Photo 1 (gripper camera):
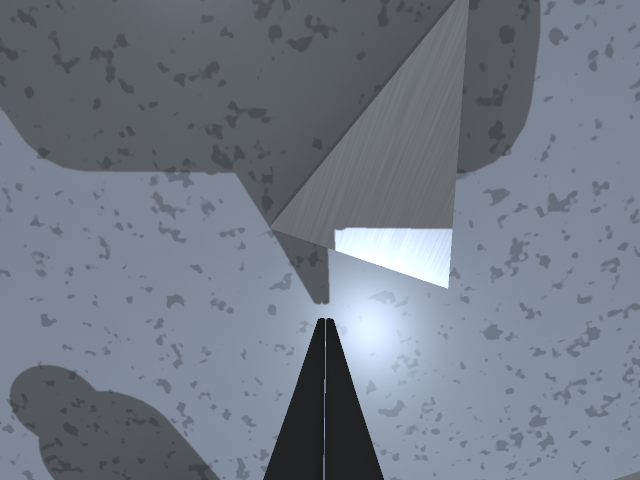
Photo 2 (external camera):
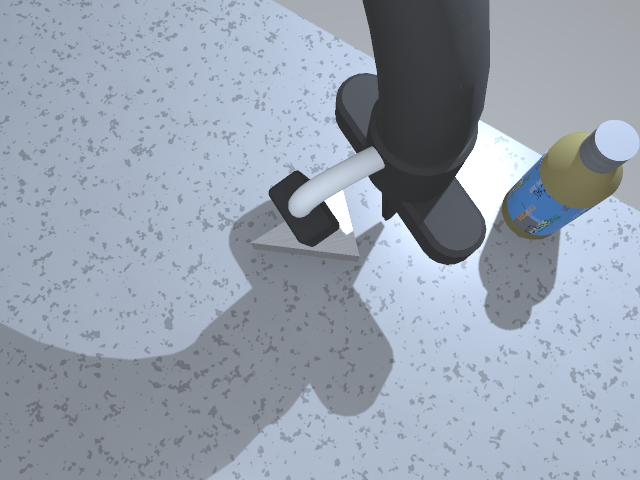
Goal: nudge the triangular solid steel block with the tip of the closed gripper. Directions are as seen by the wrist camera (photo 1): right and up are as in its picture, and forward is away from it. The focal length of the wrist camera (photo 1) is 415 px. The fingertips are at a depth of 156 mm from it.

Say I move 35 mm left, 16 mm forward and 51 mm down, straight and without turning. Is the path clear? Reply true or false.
true
